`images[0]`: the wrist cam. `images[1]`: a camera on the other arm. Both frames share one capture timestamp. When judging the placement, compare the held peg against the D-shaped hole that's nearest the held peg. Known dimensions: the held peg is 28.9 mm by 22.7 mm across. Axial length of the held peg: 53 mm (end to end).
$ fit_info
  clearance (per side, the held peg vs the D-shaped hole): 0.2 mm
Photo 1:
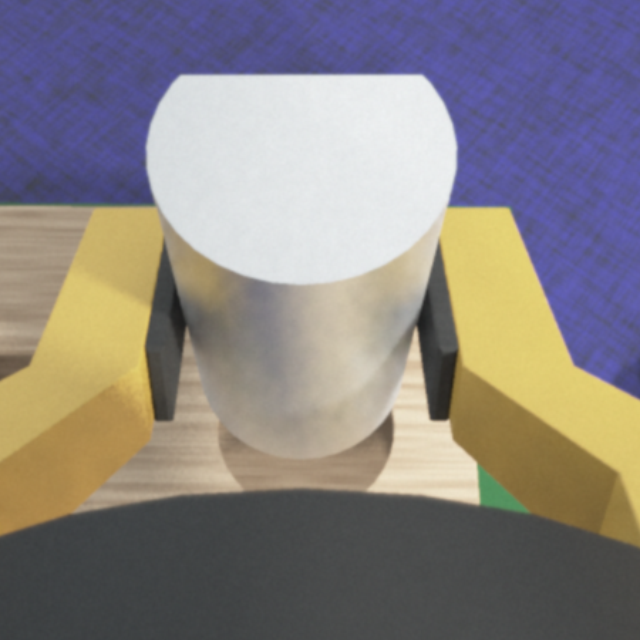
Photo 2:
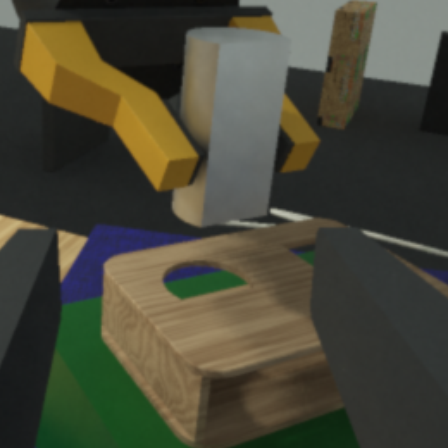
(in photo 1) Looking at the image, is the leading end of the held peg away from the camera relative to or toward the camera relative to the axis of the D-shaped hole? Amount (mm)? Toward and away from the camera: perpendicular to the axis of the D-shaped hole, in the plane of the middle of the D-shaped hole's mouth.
Away, 1.1 mm

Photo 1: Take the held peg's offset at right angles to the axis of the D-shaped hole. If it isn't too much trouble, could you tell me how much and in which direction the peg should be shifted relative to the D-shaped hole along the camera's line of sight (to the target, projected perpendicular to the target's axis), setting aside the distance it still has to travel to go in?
1.1 mm toward the camera

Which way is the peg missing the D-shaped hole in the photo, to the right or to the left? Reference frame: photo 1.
It's missing it to the left.

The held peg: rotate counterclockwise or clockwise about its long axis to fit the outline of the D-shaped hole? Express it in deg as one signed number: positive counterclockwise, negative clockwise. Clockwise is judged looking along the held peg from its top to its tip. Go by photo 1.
-1

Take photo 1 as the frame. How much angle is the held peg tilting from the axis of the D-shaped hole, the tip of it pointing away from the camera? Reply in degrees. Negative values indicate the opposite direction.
0
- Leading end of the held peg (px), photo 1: (301, 358)
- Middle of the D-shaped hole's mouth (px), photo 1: (305, 424)
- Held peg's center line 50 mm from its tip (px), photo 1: (301, 162)
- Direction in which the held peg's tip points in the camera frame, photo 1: [0.00, 0.48, 0.88]
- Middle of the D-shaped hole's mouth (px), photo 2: (207, 282)
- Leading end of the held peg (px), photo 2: (219, 210)
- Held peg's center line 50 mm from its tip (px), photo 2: (237, 46)
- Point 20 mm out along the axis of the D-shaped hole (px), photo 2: (213, 226)
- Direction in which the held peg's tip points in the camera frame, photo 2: [-0.05, 0.92, 0.39]
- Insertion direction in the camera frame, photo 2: [-0.05, 0.92, 0.39]
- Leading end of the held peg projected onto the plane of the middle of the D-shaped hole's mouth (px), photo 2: (211, 283)
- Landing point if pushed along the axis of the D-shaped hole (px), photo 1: (301, 417)
